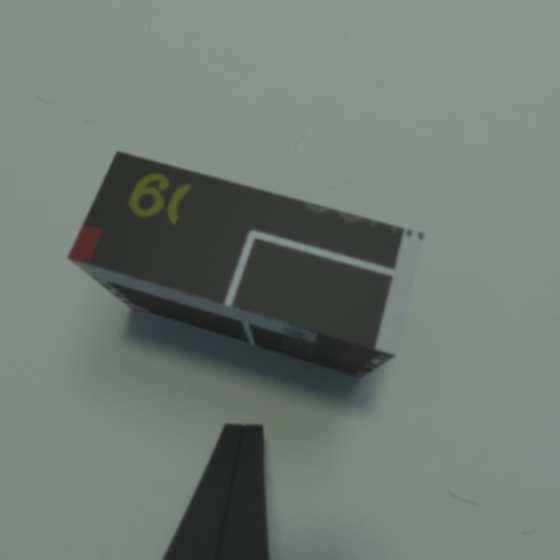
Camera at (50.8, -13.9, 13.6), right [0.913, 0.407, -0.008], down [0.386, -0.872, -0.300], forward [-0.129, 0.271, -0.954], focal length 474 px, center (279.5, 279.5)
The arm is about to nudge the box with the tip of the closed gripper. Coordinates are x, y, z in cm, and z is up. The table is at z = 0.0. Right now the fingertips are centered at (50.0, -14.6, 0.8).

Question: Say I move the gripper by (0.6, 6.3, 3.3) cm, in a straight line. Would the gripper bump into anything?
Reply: Yes.

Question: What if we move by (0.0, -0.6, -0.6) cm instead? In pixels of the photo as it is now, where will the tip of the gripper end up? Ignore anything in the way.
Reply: (236, 465)
